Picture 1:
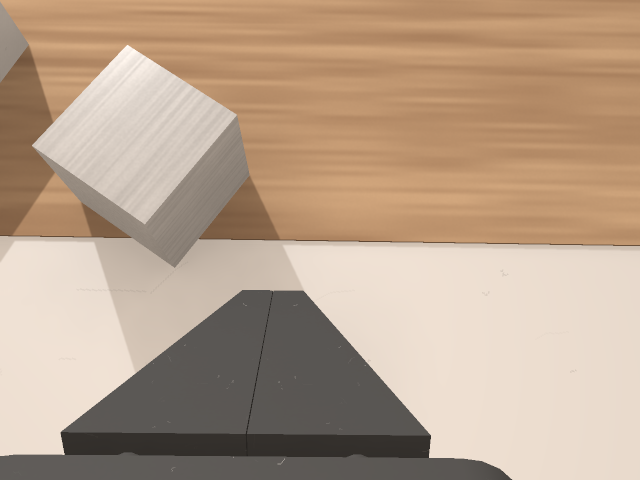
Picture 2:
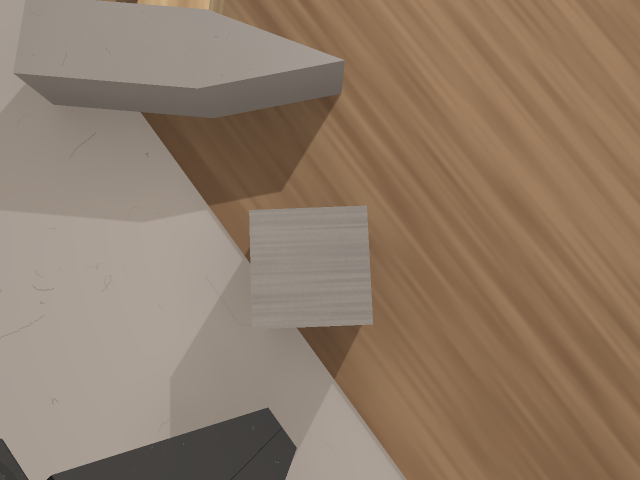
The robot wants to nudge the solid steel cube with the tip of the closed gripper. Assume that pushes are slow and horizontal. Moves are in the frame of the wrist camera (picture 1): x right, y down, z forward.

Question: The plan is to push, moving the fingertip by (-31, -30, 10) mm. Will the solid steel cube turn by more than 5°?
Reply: Yes

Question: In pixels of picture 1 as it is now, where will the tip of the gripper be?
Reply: (162, 201)

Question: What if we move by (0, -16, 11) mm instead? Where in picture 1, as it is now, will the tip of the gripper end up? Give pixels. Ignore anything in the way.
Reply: (276, 251)

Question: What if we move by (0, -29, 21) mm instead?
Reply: (278, 207)
